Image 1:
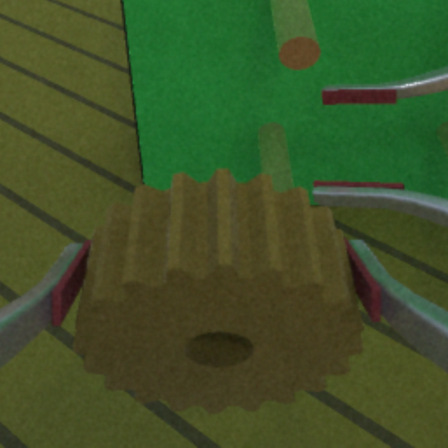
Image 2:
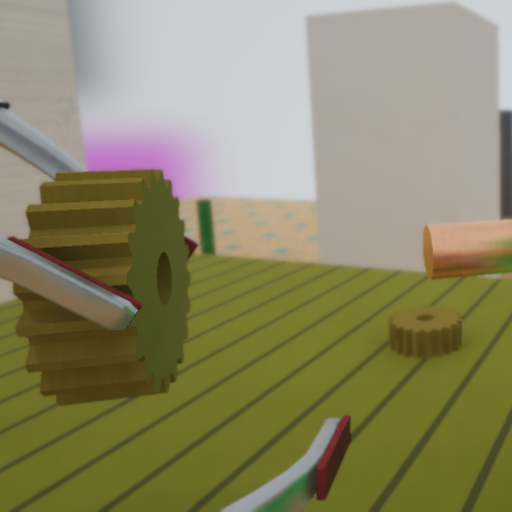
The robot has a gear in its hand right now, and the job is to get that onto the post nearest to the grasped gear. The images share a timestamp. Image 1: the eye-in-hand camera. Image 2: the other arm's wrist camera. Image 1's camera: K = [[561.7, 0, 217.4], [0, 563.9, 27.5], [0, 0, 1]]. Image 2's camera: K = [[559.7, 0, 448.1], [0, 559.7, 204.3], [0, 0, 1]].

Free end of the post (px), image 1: [299, 53]
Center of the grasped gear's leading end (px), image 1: [217, 255]
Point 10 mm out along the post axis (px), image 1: [305, 78]
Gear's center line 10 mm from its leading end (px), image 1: [218, 306]
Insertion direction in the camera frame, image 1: [-0.01, -0.57, 0.82]
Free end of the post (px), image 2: [427, 252]
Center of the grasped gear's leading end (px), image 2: [164, 278]
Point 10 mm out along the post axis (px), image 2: [376, 256]
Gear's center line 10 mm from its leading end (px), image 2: [113, 282]
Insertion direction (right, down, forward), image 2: [0.97, -0.06, 0.22]
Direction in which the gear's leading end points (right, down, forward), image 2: [0.97, -0.06, 0.22]
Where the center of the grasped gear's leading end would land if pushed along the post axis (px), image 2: [410, 259]
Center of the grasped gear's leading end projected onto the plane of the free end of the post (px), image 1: [215, 75]

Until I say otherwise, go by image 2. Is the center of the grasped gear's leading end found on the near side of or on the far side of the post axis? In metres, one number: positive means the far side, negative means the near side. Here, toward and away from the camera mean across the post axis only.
0.0230

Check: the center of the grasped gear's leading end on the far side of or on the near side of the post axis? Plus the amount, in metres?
0.0230 m to the far side

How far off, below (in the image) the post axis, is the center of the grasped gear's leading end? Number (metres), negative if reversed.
0.0012

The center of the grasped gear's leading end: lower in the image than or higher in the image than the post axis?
Lower

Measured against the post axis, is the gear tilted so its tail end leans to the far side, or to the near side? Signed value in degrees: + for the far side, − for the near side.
0.0
